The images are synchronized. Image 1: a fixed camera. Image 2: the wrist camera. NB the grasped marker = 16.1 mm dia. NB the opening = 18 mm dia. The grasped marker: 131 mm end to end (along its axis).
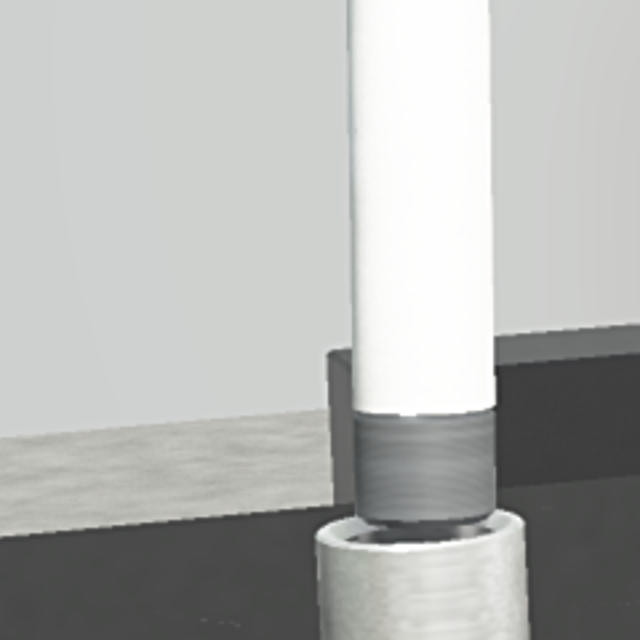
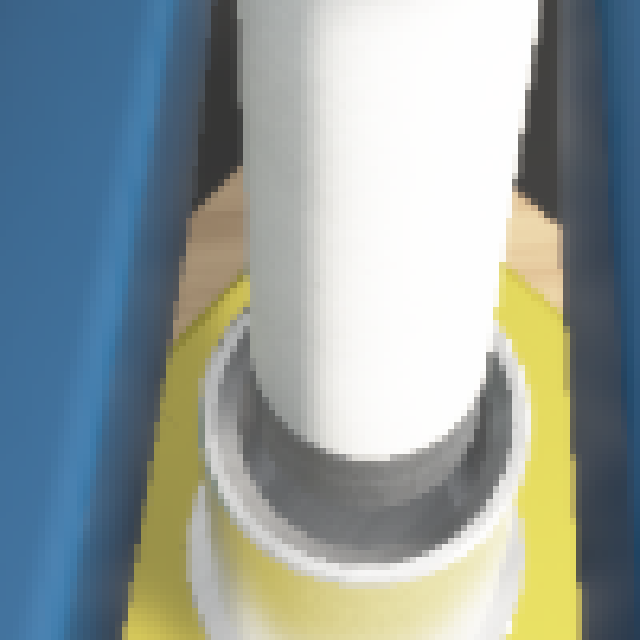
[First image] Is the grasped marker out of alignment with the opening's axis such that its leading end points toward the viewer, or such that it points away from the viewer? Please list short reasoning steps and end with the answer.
If it were straight, the grasped marker would be seen about 79° from end-on
It's seen about 82° from end-on
Its back end leans 82 - 79 = 3° away from the viewer, so its leading end points toward the viewer
So: Toward
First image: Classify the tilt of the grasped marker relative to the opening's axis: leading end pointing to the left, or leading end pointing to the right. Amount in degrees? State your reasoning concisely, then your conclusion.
Leading end at (425, 519)
50 mm back along its center line: (418, 83)
If it were straight, that would be at (403, 85)
The difference has a component of 15.6 px to the right
At about 8.85 px/mm, that's 15.6 / 8.85 = 1.8 mm
Its back end leans asin(1.8 / 50) = 2° that way, so its leading end points to the left
So: Left, 2 degrees
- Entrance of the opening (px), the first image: (419, 526)
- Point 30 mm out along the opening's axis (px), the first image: (406, 266)
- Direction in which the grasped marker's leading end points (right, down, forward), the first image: [0.01, 1.00, 0.03]
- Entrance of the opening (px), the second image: (364, 417)
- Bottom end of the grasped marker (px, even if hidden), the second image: (365, 401)
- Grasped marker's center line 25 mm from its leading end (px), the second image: (372, 282)
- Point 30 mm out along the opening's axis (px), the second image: (371, 301)
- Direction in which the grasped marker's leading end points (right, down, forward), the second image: [0.00, 0.47, 0.88]
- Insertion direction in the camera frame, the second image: [0.01, 0.42, 0.91]
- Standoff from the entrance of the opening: 0.6 mm
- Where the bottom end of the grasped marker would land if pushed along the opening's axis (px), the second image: (365, 403)
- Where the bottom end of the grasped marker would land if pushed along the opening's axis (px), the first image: (425, 524)
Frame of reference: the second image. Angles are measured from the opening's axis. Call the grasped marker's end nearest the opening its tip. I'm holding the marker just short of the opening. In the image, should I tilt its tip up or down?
Up
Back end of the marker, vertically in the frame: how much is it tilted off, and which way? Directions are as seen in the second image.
3°, up
